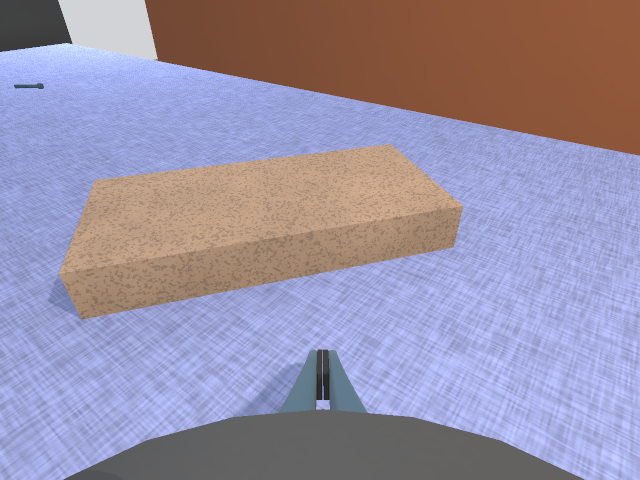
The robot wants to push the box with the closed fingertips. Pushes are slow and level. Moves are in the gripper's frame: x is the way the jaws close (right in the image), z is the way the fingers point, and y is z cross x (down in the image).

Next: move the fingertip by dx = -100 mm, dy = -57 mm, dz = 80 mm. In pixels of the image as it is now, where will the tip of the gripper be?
(156, 226)

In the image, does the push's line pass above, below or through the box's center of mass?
Below it

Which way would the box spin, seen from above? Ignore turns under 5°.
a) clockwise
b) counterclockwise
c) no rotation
a

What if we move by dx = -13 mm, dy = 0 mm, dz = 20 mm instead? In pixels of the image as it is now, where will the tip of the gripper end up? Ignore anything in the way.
(293, 346)

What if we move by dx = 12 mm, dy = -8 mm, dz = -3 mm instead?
(352, 342)

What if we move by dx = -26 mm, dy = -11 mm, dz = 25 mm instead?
(266, 320)

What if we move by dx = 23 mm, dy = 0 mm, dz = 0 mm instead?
(380, 360)

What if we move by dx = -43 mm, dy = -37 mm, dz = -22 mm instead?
(197, 270)
